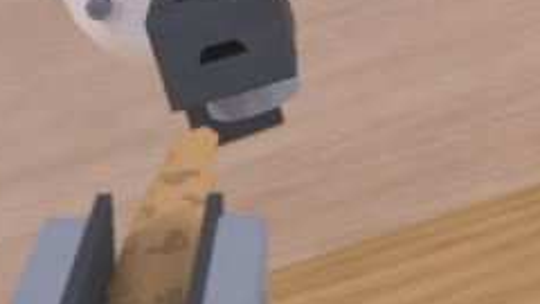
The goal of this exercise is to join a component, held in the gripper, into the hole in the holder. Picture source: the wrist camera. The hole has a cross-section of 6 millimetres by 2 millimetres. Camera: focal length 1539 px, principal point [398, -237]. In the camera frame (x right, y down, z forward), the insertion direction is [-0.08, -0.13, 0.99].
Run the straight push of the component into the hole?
Not yet. Swing the component's rear end 3° to the right and 8° nearer to the camera, pivoting on its leading end. Twist it 4° clockwise, as seen from its rear end. Move the component 0.002 m to the right. Then push it straight in.
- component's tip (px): [191, 137]
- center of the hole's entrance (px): [221, 51]
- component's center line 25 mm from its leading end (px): [158, 279]
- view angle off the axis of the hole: 18°
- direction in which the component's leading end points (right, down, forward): [-0.02, -0.25, 0.97]
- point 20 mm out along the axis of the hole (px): [214, 109]
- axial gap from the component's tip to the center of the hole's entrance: 0.029 m
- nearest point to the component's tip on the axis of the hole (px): [211, 140]
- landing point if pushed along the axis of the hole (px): [204, 48]
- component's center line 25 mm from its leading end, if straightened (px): [175, 245]
